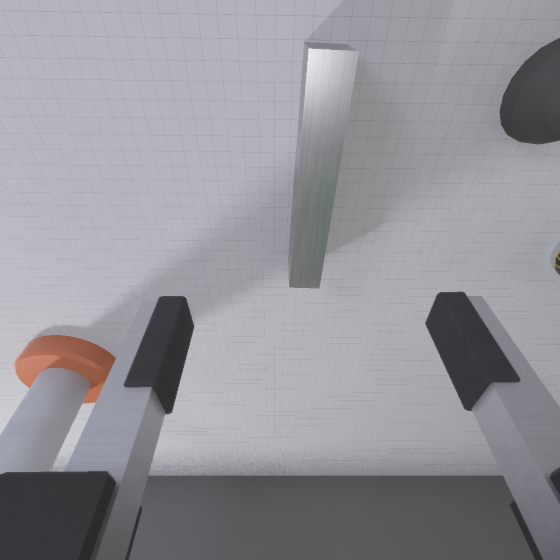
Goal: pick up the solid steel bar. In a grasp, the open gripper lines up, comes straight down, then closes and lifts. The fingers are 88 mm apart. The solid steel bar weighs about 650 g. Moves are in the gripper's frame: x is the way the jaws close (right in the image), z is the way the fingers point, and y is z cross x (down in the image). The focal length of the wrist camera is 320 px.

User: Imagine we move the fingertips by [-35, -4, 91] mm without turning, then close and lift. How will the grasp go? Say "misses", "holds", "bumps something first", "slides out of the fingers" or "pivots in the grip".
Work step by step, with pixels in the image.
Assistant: Open fingertips: [160, 193] and [313, 190]
Their height above the table: 18 mm
Way in: a finger hits the solid steel bar at [317, 213].
Answer: bumps something first
